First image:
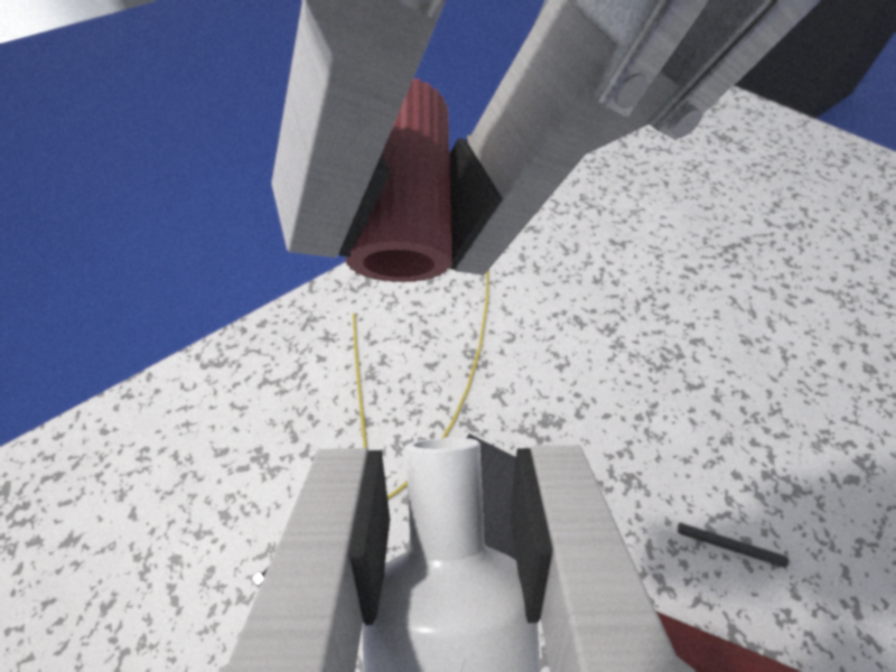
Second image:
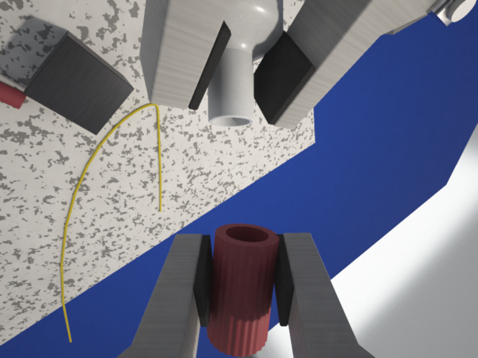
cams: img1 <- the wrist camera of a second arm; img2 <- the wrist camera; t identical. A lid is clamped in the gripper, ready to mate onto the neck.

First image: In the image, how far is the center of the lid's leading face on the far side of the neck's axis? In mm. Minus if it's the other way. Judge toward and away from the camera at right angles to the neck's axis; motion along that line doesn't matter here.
2.6

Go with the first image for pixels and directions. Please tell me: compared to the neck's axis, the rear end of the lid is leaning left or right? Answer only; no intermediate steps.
right

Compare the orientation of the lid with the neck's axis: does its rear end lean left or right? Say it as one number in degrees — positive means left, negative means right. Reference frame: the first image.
-2

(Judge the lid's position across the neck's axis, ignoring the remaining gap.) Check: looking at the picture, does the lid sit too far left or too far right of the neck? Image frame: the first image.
Too far left

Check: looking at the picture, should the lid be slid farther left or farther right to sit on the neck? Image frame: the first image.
Farther right

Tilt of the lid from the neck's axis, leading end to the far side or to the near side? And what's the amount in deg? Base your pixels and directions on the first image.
9 deg to the near side

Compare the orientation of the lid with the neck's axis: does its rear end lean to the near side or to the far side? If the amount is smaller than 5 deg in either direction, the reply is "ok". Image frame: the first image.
far side
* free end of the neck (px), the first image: (443, 443)
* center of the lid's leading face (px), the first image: (399, 264)
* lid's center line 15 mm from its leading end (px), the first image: (399, 185)
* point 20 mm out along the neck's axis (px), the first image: (438, 319)
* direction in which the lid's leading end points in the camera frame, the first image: [0.02, 0.97, -0.23]
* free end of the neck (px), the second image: (231, 122)
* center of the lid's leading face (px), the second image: (247, 233)
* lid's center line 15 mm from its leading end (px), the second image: (242, 283)
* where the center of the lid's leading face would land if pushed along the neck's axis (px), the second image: (245, 126)
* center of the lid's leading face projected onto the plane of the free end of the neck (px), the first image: (405, 442)

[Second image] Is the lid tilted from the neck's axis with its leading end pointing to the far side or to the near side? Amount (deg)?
7 deg to the near side

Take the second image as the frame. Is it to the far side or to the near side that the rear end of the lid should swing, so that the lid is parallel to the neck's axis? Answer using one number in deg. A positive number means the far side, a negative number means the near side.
-7

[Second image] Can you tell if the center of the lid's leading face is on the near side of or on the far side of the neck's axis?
far side
